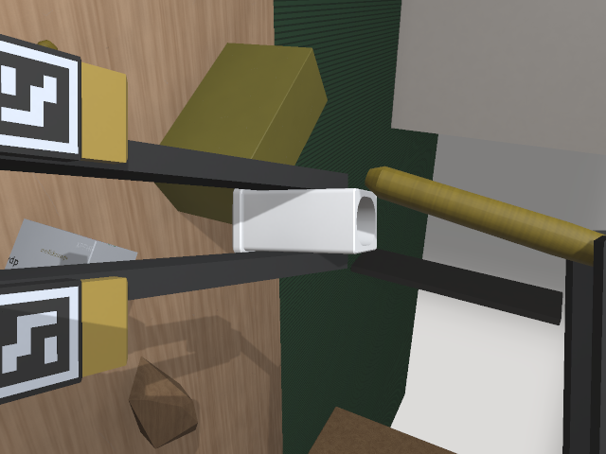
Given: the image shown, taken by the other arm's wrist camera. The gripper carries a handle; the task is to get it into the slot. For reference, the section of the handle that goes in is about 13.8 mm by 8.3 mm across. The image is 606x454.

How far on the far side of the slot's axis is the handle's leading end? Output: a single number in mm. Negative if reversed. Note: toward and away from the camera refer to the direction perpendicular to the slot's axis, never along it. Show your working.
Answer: Leading end at (369, 178), slot at (366, 221)
Gap along the axis ≈ 3.1 mm
Pushed straight in, it lands at (359, 178)
Its miss has a component of 7.4 px to the near side
Scale that way ≈ 0.98 px/mm
Offset = 7.4 / 0.98 = 7.6 mm
Answer: -7.6
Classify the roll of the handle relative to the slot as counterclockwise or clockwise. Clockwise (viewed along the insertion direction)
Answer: clockwise
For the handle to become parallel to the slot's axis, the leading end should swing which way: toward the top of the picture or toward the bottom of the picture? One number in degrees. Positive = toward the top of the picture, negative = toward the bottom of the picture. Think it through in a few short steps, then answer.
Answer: Leading end at (369, 178)
50 mm back along its center line: (554, 237)
If it were straight, that would be at (567, 172)
The difference has a component of 65.0 px toward the bottom of the picture
At about 4.03 px/mm, that's 65.0 / 4.03 = 16.1 mm
Its rear end leans asin(16.1 / 50) = 19° that way, so its leading end points toward the top of the picture
Answer: -19
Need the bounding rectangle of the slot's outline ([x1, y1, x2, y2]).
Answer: [356, 196, 375, 246]
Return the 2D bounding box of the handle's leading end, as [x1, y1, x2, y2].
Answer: [364, 168, 373, 188]
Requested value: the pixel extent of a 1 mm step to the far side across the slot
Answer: 0.9
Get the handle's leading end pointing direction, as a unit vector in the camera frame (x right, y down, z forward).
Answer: [-0.88, -0.33, 0.34]
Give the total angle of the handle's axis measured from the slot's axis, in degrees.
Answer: 19
